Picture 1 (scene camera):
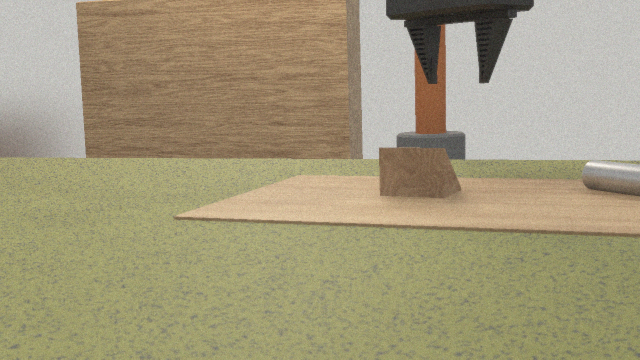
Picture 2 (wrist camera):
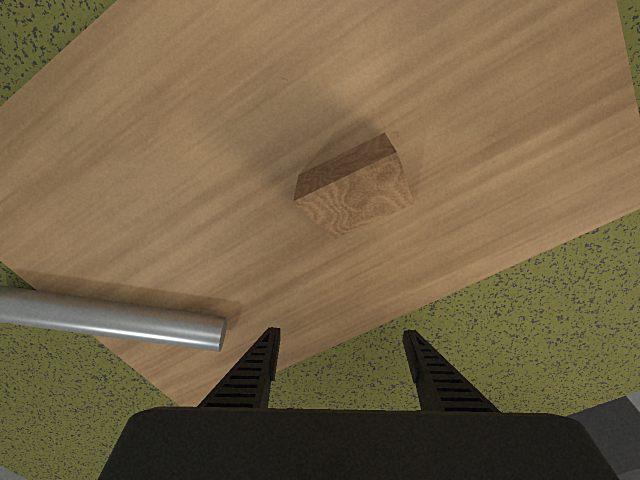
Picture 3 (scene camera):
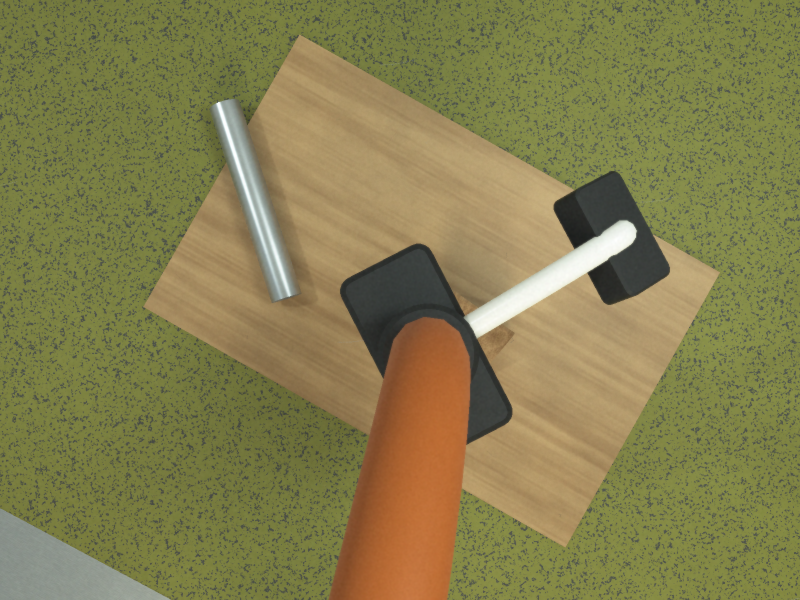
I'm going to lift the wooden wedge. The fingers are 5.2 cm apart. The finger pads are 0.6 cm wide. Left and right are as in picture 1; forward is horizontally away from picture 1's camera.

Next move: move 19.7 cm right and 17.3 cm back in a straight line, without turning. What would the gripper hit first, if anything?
Nothing
